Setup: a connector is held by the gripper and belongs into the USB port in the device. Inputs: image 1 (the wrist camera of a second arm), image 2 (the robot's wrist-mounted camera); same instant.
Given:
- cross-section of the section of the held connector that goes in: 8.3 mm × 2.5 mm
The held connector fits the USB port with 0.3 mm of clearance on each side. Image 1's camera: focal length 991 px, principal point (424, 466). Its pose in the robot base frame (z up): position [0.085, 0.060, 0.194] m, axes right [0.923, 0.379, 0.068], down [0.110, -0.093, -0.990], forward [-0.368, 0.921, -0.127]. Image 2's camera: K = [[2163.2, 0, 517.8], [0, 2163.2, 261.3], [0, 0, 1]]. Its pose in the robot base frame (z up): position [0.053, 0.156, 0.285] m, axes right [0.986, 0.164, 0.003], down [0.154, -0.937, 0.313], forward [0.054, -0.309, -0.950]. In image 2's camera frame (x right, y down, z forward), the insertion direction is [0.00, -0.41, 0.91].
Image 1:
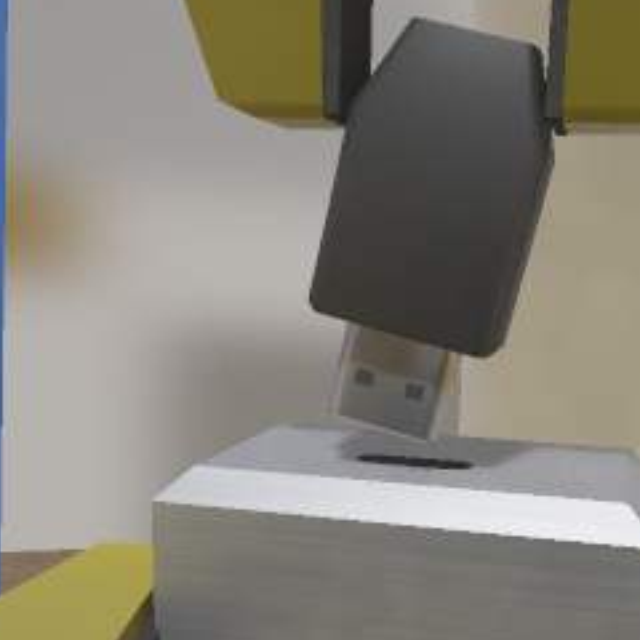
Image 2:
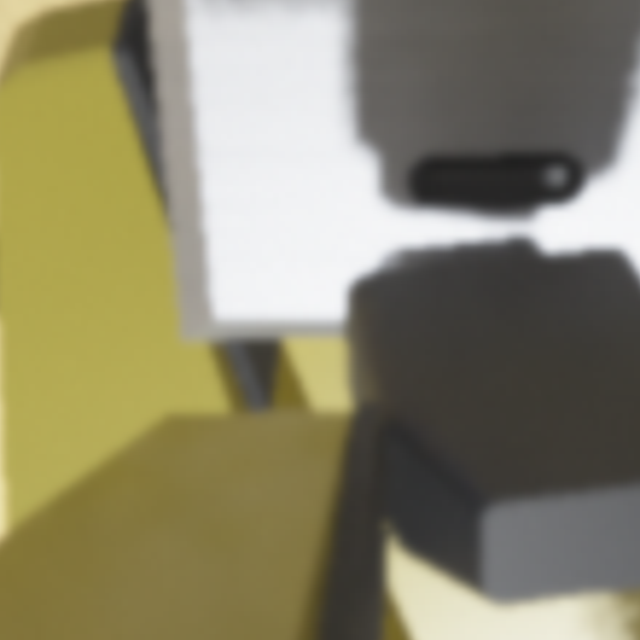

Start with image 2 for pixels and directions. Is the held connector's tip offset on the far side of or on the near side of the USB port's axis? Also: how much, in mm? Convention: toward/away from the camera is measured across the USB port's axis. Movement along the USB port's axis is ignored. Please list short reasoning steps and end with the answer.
Image 2: tip at (460, 261), USB port at (496, 182)
Image 1: tip at (382, 427), USB port at (413, 461)
Let g be the gap along the axis, d the offset away from image 2's camera, and s the offset to the right in image 2
s ≈ -1.5 mm
In image 2 it looks 3.8 mm out along the axis: 0.37 g + 0.93 d + 0.02 s = 3.8
In image 1 it looks 2.4 mm out along the axis: 0.98 g - 0.21 d - 0.06 s = 2.4
Solving: g = 3.0 mm, d = 2.9 mm
Final answer: 2.9 mm to the far side
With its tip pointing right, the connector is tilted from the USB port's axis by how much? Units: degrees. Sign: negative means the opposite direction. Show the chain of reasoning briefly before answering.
Tip at (460, 261)
20 mm back along its center line: (554, 461)
If it were straight, that would be at (446, 468)
The difference has a component of 107.8 px right
At about 25.54 px/mm, that's 107.8 / 25.54 = 4.2 mm
Its tail end leans asin(4.2 / 20) = 12° that way, so its tip points left
Final answer: -12
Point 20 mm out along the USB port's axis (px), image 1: (424, 180)
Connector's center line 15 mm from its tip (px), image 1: (435, 215)
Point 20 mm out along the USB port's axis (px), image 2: (490, 368)
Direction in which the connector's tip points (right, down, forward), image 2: [-0.21, -0.39, 0.90]
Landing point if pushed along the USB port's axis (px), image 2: (462, 236)
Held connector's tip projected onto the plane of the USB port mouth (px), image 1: (381, 467)
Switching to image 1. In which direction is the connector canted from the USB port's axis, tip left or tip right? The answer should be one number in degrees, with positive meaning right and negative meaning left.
-12
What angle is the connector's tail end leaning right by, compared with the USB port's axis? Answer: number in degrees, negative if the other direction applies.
+12
